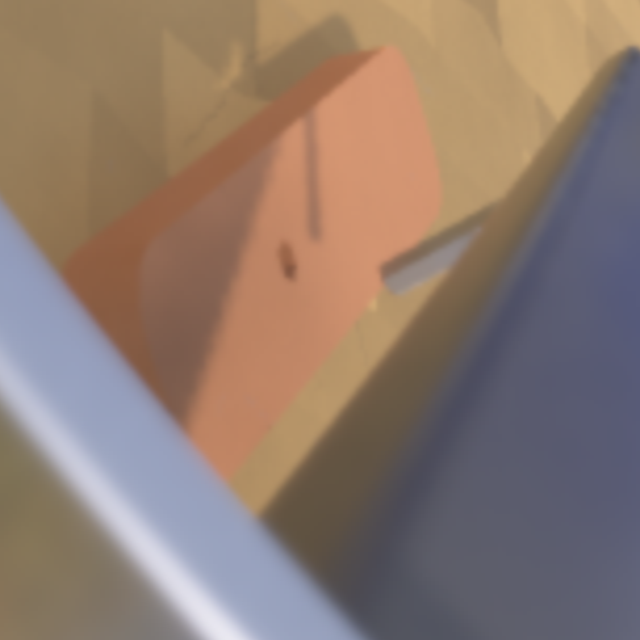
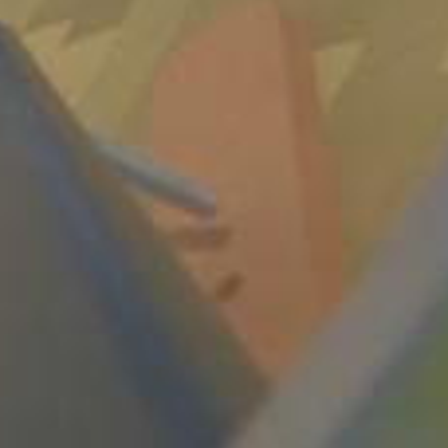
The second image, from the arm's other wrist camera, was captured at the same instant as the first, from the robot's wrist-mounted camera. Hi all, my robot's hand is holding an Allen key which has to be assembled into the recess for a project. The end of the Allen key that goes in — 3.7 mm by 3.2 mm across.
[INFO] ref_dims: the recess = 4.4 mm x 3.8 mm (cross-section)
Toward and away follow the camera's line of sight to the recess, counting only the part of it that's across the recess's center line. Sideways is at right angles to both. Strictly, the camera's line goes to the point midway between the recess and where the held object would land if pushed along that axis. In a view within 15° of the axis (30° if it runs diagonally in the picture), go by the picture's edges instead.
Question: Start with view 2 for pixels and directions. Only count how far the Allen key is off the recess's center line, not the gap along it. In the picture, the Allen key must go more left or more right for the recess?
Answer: More left
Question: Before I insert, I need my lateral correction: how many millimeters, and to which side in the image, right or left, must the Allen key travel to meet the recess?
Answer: 5.6 mm, left
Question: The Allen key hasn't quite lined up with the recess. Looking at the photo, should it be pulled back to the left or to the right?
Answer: It should be pulled back to the left.
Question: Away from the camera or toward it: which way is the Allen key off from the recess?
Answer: away
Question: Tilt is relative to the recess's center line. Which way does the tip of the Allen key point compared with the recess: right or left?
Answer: Right
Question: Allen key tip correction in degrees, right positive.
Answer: -16
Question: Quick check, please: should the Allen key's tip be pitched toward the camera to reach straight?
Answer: No
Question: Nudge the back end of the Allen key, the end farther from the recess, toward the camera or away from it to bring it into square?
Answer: Toward the camera
